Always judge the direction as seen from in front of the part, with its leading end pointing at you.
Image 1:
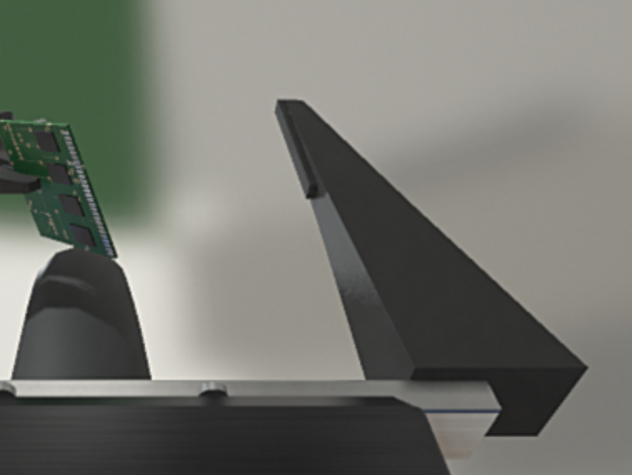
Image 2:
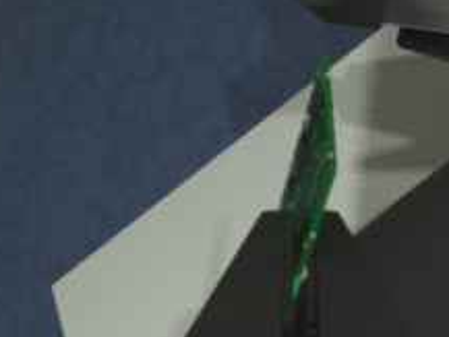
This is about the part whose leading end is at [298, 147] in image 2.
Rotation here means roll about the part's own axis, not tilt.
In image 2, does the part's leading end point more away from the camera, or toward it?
Away
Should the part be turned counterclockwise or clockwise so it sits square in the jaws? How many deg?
14 degrees clockwise
